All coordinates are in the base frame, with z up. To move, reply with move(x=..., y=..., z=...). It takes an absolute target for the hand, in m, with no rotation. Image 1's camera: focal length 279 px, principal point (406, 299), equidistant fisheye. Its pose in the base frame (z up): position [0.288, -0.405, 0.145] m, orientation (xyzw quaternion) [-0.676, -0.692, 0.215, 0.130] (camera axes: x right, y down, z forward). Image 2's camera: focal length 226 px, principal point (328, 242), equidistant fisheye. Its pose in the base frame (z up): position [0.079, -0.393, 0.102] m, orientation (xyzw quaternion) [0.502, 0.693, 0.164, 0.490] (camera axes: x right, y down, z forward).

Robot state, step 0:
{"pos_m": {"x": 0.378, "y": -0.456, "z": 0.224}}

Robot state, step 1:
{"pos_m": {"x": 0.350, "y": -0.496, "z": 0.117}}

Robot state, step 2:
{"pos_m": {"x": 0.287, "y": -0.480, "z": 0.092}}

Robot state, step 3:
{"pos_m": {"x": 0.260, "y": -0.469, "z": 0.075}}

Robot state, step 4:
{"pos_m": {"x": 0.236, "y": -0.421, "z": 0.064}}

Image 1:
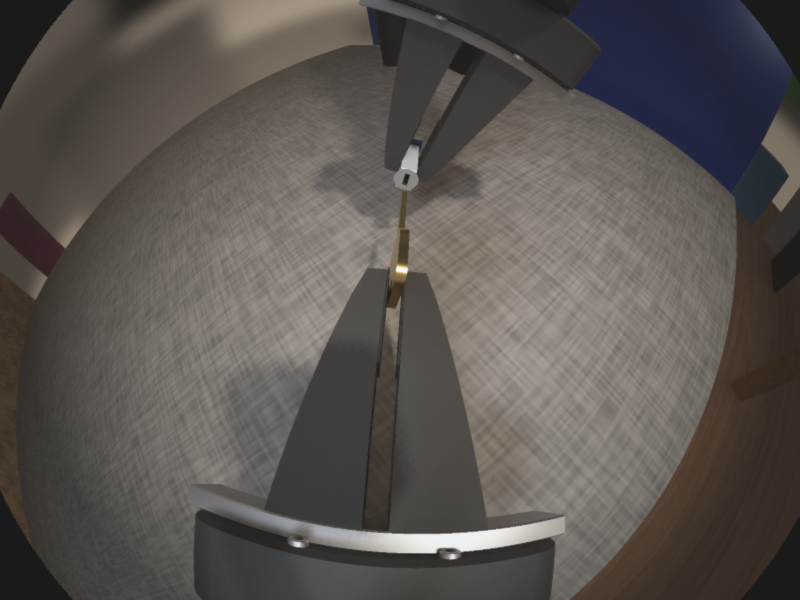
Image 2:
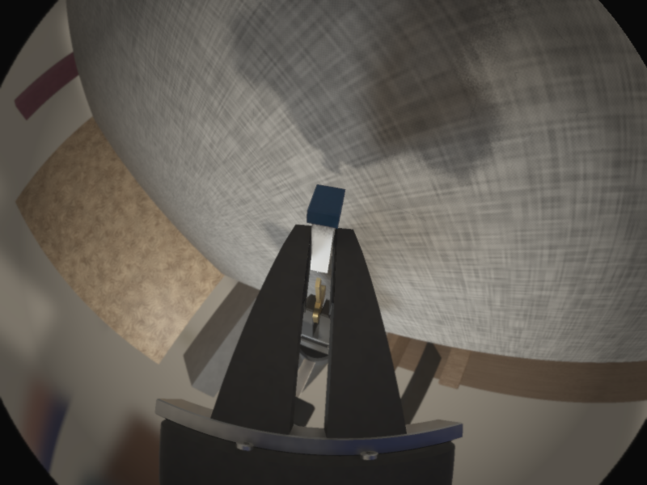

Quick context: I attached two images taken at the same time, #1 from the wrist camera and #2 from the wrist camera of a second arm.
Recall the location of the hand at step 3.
{"x": 0.260, "y": -0.469, "z": 0.075}
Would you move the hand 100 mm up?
move(x=0.236, y=-0.421, z=0.164)
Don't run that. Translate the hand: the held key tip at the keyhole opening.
move(x=0.222, y=-0.421, z=0.060)
